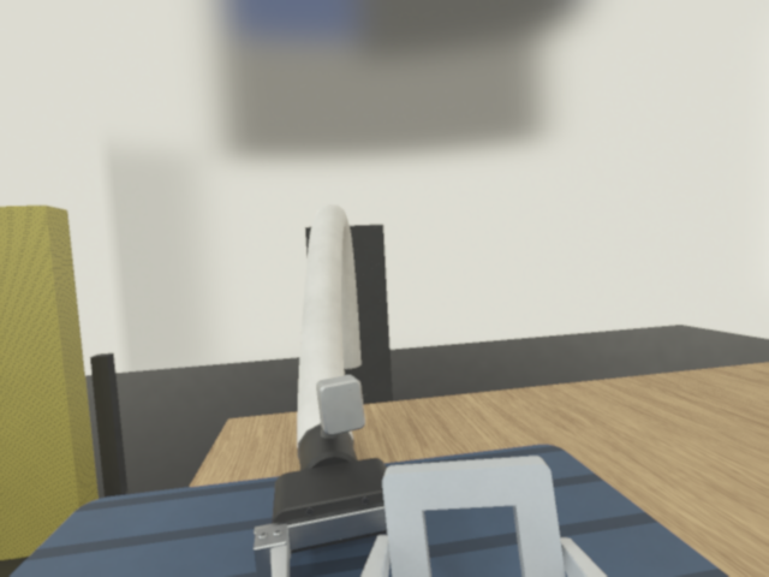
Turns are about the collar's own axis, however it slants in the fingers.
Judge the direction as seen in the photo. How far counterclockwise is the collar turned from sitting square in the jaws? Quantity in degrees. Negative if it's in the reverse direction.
4
